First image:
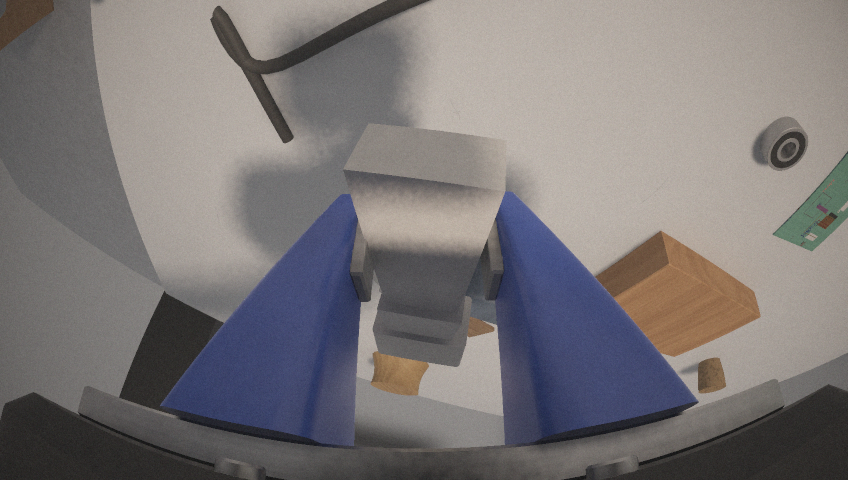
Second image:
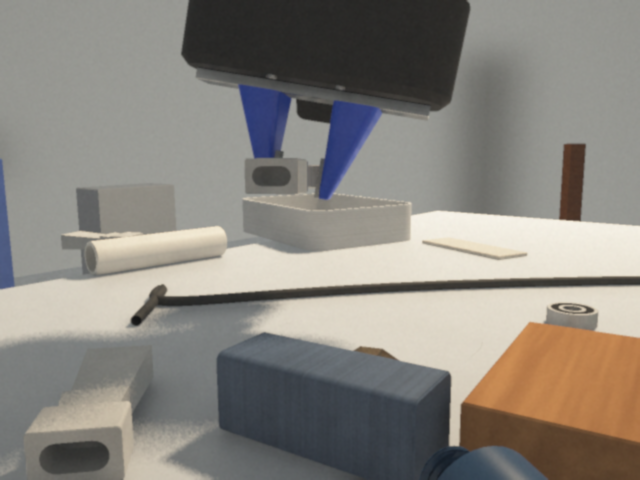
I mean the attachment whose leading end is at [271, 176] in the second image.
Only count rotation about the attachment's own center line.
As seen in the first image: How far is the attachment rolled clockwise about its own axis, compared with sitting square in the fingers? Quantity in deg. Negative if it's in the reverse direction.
10.3

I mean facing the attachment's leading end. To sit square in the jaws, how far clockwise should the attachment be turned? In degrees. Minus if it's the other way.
10.3

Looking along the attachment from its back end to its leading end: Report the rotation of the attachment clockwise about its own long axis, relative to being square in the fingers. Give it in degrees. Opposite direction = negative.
10.3

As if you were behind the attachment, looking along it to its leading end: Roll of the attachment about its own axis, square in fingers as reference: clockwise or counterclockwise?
Clockwise
